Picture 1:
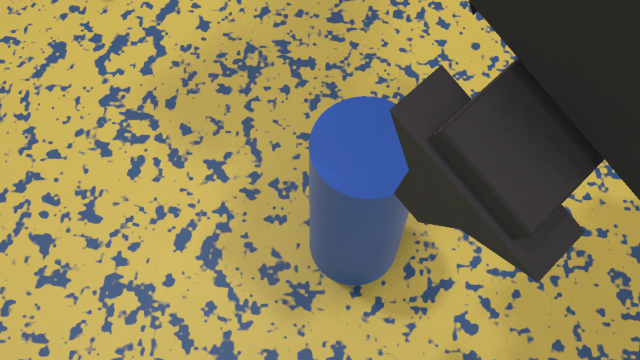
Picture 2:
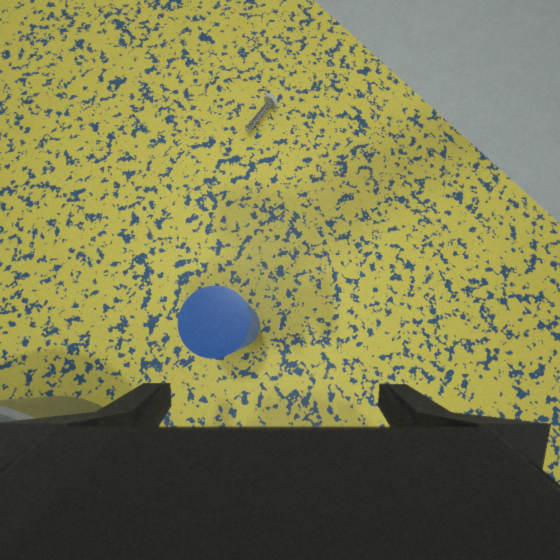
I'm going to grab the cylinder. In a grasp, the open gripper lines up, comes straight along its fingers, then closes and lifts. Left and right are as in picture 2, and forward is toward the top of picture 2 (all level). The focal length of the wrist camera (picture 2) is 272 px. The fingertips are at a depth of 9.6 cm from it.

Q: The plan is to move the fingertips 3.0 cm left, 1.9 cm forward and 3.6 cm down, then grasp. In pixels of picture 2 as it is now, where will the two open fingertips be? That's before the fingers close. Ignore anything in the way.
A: (140, 337) and (288, 337)

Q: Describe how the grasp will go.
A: It's held firmly, and lifts cleanly.

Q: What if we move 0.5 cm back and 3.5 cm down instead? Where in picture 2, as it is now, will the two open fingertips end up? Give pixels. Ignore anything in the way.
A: (198, 388) and (351, 388)

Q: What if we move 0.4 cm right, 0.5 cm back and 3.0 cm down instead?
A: (205, 390) and (364, 390)
